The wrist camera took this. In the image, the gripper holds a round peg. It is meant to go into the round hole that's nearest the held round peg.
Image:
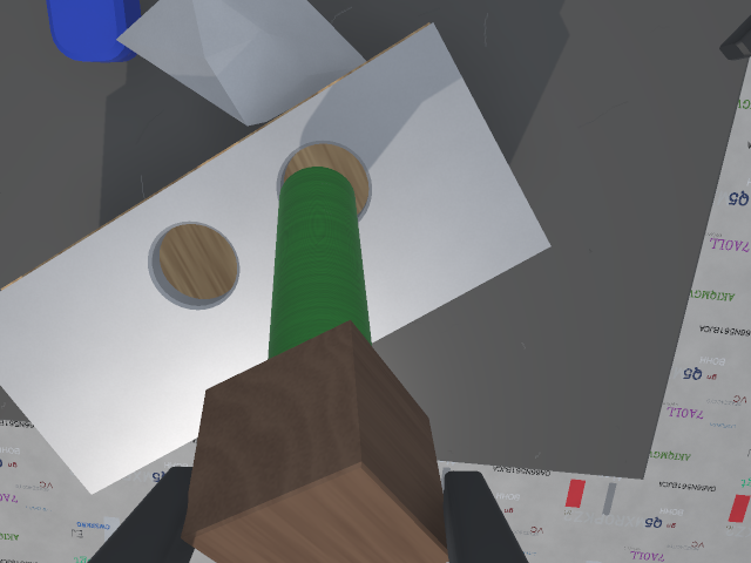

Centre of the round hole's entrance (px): (324, 189)
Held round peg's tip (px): (317, 200)
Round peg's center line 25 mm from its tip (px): (318, 249)
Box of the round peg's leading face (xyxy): [279, 166, 355, 232]
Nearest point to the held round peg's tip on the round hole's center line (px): (319, 197)
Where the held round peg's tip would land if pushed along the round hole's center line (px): (322, 192)
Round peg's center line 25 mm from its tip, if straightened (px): (306, 218)

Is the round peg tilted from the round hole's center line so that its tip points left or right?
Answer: Left

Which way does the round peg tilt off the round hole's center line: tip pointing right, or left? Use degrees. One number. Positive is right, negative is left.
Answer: -6

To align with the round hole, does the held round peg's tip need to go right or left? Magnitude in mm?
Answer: Right, 1 mm

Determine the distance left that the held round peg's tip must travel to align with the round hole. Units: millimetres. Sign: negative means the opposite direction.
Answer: -1

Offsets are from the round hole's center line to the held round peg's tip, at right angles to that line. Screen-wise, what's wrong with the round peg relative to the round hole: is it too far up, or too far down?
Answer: It's too far down on the screen.

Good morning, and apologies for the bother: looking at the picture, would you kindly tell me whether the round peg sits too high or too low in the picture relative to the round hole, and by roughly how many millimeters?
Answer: Too low, by 1 mm

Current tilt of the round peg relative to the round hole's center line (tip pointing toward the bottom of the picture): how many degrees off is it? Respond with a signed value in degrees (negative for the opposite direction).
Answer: -20
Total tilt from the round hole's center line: 21°
